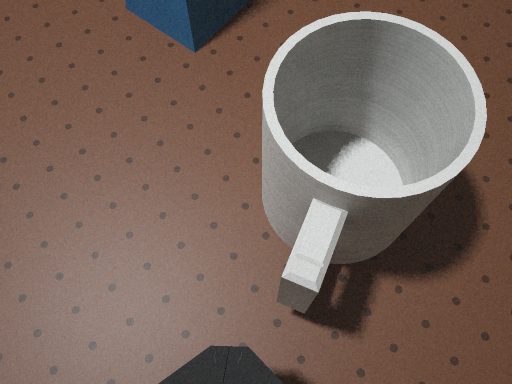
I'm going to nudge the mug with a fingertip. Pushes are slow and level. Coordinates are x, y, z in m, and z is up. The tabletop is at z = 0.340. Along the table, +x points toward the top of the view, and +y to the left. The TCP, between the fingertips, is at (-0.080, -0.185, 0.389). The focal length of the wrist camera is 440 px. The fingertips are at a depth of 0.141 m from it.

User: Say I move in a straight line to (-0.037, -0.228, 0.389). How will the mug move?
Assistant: It slides, and turns counterclockwise by about 15° (seen from above).

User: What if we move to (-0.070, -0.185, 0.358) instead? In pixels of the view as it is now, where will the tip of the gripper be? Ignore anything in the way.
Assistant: (235, 331)

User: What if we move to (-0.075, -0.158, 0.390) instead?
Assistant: (145, 336)

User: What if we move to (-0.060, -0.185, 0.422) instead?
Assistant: (223, 267)
